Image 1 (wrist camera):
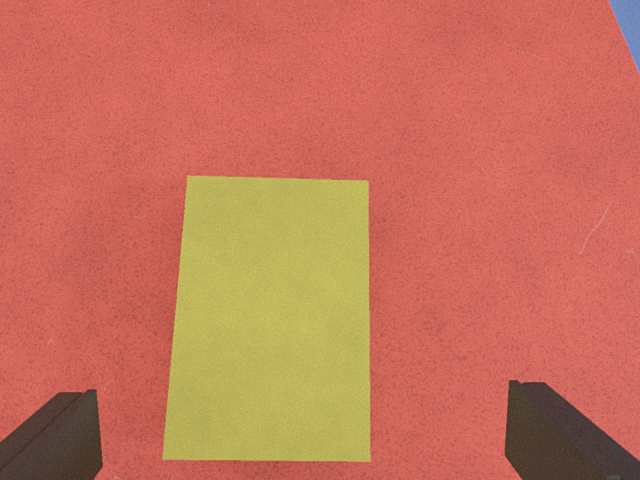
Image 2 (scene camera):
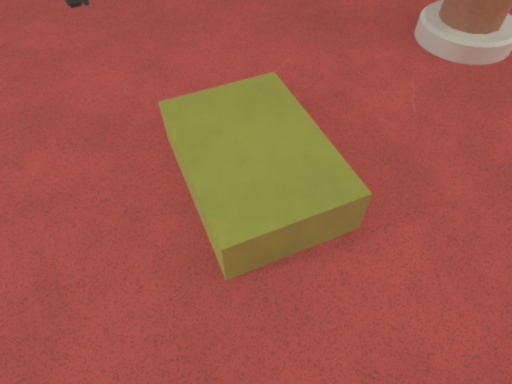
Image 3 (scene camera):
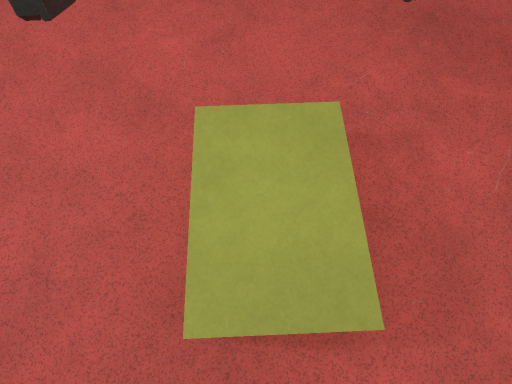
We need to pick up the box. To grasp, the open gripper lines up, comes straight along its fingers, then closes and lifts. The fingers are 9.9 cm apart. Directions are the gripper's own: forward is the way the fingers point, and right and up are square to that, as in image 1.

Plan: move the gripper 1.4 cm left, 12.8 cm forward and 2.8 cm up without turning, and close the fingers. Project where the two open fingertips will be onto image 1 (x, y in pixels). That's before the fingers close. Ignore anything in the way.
(185, 240) and (370, 238)

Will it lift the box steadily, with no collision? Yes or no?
Yes

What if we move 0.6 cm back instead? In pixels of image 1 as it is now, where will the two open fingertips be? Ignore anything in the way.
(87, 443) and (518, 432)

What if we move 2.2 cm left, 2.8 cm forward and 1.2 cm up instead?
(69, 338) and (394, 333)

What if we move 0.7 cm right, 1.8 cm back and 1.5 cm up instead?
(86, 406) and (586, 395)
